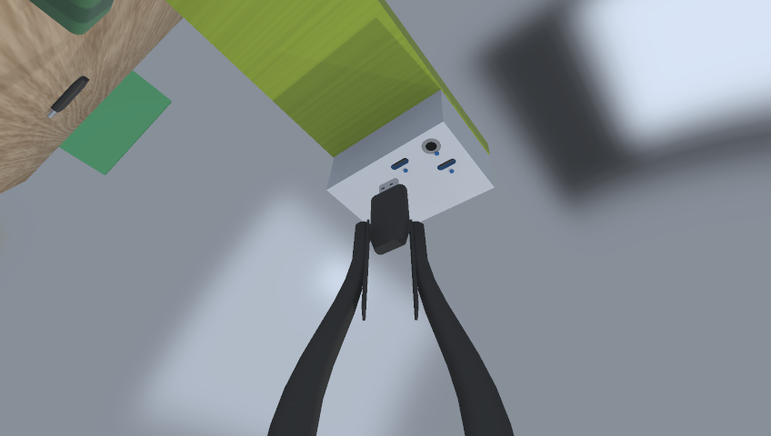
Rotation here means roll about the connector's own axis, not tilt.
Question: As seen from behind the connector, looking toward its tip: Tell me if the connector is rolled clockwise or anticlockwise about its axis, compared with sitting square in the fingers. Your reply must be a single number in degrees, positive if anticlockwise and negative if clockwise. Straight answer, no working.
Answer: 30.7

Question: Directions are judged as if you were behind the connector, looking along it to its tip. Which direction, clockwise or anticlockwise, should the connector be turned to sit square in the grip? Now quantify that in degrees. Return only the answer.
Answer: 30.7° clockwise

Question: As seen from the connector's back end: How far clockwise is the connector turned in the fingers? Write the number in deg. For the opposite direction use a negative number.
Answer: -30.7

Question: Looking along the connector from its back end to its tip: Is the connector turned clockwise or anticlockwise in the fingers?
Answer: Anticlockwise
